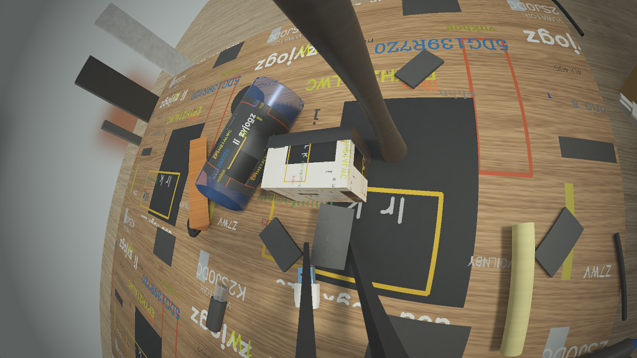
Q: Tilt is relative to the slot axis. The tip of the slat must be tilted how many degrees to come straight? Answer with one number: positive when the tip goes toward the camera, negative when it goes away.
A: -3°

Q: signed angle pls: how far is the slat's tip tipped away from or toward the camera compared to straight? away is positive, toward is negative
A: -3°

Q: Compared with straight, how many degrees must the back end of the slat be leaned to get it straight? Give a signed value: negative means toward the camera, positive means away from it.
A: -3°

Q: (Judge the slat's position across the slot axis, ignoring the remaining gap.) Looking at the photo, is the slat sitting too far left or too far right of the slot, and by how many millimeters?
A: Too far right, 8.4 mm

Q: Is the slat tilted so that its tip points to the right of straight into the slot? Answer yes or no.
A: yes
